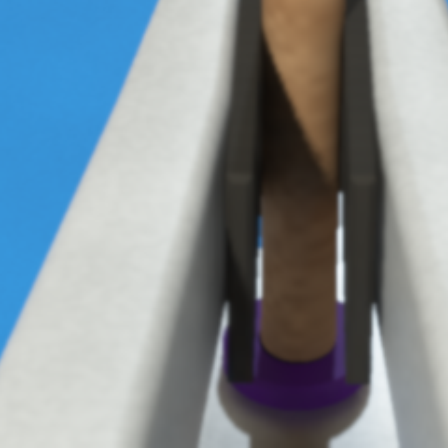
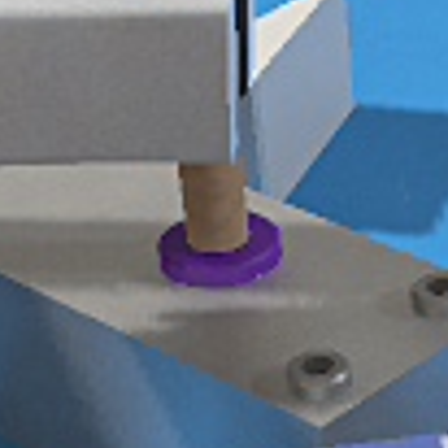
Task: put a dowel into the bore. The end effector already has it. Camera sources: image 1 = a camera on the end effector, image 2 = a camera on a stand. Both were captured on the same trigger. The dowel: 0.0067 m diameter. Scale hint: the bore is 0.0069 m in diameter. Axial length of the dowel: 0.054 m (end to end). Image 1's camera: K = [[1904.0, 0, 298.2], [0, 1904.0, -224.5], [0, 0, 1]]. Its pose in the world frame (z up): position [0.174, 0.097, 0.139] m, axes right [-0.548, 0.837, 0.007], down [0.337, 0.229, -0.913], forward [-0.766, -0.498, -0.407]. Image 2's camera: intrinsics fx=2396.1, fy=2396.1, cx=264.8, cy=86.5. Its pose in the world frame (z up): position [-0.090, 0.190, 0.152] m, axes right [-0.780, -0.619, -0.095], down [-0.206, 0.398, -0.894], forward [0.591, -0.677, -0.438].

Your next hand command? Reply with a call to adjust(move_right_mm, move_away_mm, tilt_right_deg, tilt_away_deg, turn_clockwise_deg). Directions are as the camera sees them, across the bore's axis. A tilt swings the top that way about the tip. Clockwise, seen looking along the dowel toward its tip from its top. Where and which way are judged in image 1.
adjust(-0.1, 0.0, 0, 0, 0)
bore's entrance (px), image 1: [297, 337]
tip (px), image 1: [298, 335]
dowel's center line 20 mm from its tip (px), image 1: [301, 145]
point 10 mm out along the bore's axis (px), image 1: [298, 244]
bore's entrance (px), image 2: [218, 238]
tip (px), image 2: [218, 237]
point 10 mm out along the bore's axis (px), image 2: [208, 155]
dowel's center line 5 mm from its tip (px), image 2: [213, 196]
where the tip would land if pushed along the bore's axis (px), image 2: [218, 238]
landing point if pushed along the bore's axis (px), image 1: [298, 337]
